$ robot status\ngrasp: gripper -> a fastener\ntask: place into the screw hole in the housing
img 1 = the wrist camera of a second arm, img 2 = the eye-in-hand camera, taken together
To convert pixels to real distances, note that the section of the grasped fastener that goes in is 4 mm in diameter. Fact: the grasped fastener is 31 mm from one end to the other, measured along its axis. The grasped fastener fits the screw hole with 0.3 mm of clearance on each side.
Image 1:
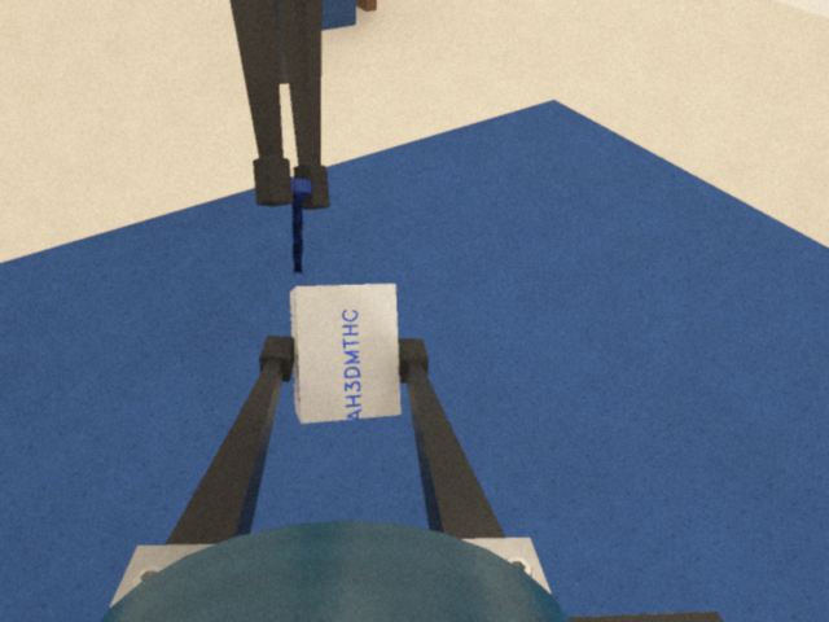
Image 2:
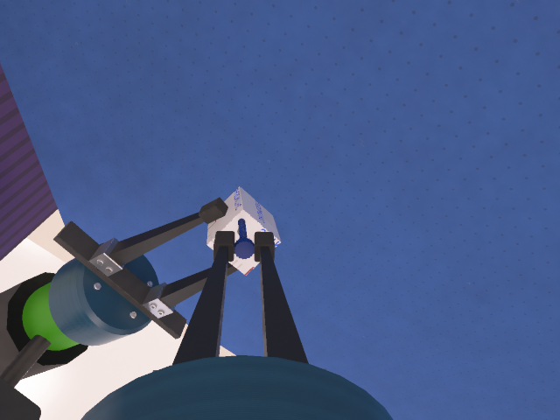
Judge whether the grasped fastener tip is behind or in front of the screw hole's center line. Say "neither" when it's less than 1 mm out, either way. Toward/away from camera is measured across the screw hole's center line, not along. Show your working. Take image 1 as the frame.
Image 1: tip at (297, 273), screw hole at (318, 289)
Image 2: tip at (241, 221), screw hole at (241, 231)
Let g be the gap along the axis, d the offset away from image 1's camera, and s the offset to the right in image 1
s ≈ -6.4 mm
In image 1 it looks 5.4 mm out along the axis: 1.0 g - 0.05 d = 5.4
In image 2 it looks 0.7 mm across the axis (right is positive): 0.82 d + 0.58 s = 0.7
Solving: g = 5.7 mm, d = 5.4 mm
Final answer: Behind
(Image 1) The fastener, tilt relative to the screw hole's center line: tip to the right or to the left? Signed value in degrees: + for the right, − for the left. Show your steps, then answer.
Tip at (297, 273)
30 mm back along its center line: (297, 183)
If it were straight, that would be at (294, 184)
The difference has a component of 2.7 px to the right
At about 3.04 px/mm, that's 2.7 / 3.04 = 0.9 mm
Its rear end leans asin(0.9 / 30) = 2° that way, so its tip points to the left
Final answer: -2
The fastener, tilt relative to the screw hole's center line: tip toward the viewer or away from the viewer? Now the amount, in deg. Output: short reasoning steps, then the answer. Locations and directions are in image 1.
Tip at (297, 273)
30 mm back along its center line: (297, 183)
If it were straight, that would be at (294, 184)
The difference has a component of 0.7 px toward the viewer
At about 0.68 px/mm, that's 0.7 / 0.68 = 1.0 mm
Its rear end leans asin(1.0 / 30) = 2° that way, so its tip points away from the viewer
Final answer: Away, 2°
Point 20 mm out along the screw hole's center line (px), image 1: (315, 228)
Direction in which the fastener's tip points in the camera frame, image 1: [0.01, 1.00, 0.02]
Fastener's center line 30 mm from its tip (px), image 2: (244, 249)
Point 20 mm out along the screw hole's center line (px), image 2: (243, 247)
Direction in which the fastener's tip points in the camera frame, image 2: [-0.13, -0.41, 0.90]
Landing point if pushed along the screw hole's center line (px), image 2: (241, 217)
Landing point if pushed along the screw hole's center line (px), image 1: (298, 290)
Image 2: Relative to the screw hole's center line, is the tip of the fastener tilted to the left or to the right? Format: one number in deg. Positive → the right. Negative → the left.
1
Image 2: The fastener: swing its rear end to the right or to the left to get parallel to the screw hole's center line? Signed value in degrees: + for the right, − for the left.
1
